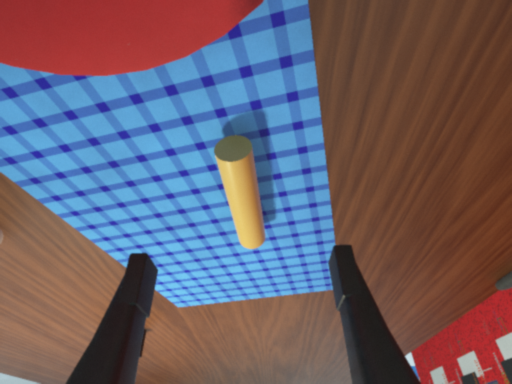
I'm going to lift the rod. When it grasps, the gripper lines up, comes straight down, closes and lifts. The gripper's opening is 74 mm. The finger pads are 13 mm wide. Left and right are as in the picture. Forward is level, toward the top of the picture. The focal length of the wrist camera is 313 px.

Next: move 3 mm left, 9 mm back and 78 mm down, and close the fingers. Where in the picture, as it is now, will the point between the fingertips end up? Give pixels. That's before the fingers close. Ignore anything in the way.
(237, 146)

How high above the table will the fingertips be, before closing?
13 mm

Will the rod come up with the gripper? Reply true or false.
true

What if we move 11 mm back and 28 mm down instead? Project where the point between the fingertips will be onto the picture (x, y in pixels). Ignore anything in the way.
(242, 216)
